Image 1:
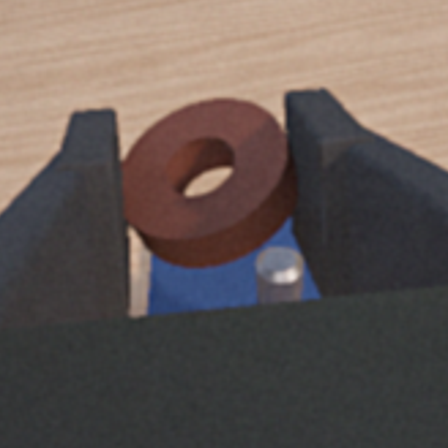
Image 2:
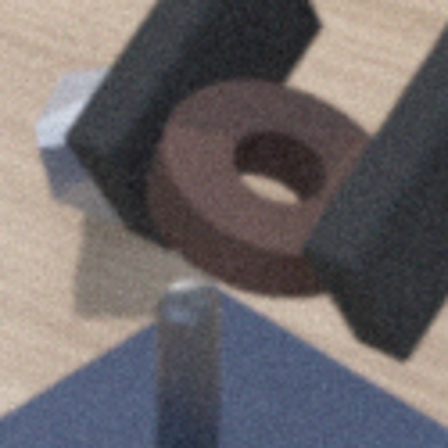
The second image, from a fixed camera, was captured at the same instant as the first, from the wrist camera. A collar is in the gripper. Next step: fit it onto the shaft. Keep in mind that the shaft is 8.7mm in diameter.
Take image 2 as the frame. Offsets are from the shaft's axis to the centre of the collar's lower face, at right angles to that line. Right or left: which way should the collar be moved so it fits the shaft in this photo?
left

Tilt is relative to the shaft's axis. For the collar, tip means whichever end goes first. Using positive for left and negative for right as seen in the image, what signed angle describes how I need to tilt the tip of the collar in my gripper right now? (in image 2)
-15°

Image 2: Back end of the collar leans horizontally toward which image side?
Right

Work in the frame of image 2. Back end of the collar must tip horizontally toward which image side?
Left

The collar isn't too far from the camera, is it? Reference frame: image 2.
No, it isn't.

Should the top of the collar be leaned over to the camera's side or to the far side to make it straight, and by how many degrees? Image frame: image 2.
To the far side, 9 degrees.

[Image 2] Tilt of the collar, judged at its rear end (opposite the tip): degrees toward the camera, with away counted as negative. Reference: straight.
9°
